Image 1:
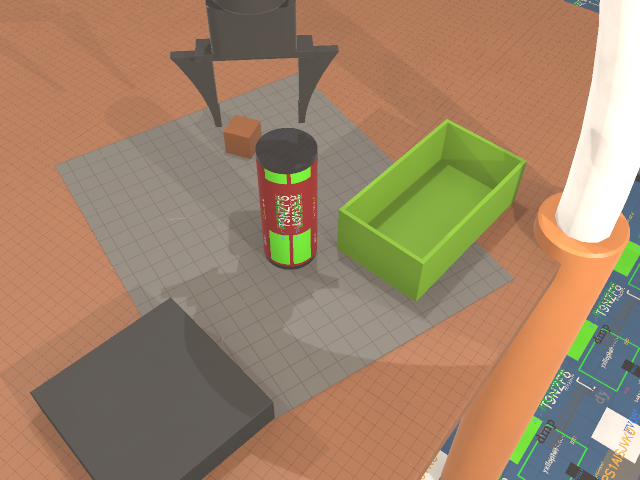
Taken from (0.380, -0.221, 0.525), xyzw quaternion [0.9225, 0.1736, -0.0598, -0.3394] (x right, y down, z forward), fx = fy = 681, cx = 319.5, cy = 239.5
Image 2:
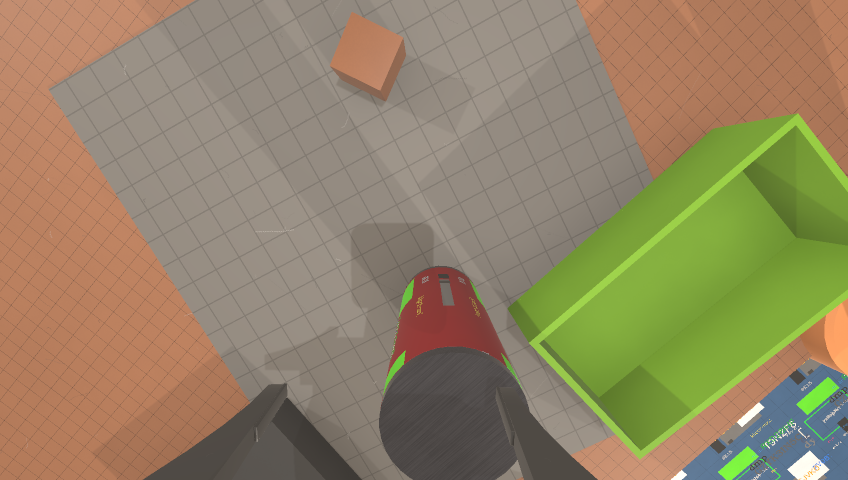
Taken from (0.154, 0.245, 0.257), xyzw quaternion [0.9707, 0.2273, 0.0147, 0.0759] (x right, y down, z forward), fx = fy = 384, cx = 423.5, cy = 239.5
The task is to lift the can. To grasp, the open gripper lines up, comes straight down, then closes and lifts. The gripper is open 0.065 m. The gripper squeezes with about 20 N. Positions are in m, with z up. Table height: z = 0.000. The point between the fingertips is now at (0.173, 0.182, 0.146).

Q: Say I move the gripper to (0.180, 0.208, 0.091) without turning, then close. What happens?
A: The fingers miss it, and close on air.

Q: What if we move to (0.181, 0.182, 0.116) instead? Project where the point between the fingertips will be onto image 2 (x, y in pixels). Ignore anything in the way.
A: (418, 358)

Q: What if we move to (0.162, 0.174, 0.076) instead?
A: (377, 320)
